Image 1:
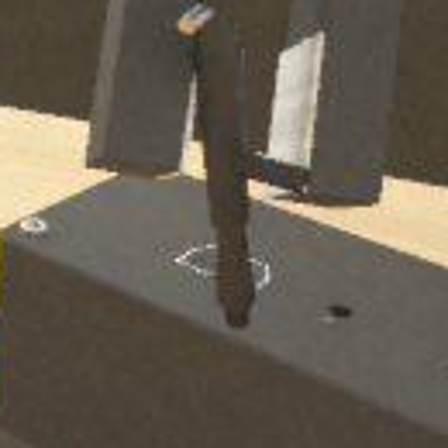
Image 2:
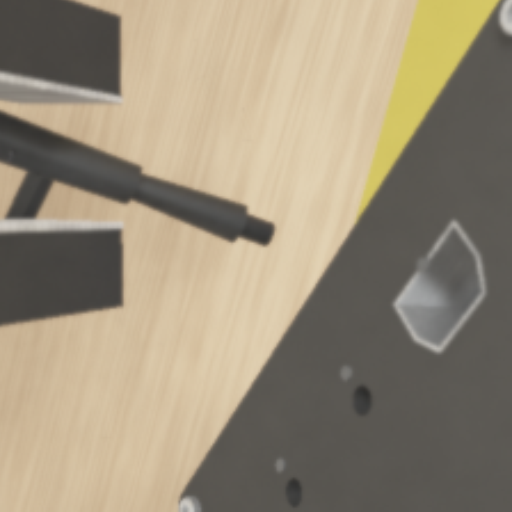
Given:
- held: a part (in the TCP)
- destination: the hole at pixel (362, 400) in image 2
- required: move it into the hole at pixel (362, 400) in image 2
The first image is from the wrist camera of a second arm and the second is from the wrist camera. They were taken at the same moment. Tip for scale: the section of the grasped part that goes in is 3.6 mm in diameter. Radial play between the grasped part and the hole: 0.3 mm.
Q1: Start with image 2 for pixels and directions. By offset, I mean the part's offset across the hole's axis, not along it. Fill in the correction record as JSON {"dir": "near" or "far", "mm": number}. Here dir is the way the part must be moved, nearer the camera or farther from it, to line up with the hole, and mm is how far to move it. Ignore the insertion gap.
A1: {"dir": "near", "mm": 14.1}

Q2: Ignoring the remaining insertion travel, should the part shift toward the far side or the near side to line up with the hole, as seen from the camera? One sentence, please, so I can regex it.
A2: It should shift toward the near side.

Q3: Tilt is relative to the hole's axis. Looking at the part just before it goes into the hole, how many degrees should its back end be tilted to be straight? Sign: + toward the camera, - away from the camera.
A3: +10°

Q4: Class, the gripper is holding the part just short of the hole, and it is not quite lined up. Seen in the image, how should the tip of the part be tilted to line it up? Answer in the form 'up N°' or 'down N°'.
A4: up 15°

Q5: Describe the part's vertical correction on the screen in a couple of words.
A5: Move it down

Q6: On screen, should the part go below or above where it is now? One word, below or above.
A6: below

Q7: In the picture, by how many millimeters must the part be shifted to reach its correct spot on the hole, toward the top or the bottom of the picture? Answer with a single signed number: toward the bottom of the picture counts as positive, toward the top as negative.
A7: +22.6 mm
